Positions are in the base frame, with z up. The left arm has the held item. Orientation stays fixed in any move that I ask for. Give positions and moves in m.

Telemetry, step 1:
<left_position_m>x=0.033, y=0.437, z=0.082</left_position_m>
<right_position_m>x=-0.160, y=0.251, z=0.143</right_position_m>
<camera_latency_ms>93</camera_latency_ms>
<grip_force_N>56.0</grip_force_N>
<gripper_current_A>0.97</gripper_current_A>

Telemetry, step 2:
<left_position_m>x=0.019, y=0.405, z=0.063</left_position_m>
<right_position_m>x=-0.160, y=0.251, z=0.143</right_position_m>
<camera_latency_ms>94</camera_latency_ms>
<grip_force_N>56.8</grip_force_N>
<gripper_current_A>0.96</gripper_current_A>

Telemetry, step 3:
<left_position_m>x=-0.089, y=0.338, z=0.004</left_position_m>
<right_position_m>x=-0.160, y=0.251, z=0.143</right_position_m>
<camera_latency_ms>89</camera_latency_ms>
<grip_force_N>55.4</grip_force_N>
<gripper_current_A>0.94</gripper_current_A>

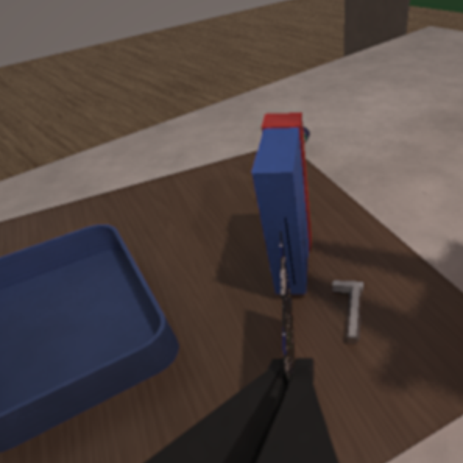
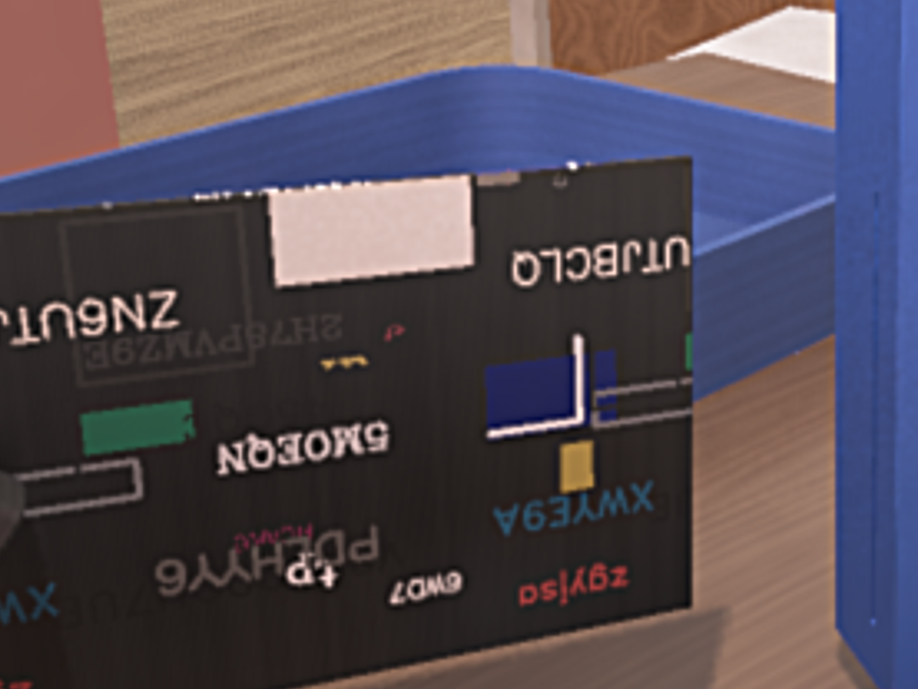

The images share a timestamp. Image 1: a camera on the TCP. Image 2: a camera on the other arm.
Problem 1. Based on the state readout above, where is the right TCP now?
x=-0.160, y=0.251, z=0.143
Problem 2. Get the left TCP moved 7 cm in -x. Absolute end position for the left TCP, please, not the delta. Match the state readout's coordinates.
x=-0.159, y=0.338, z=0.004
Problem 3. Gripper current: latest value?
0.94 A
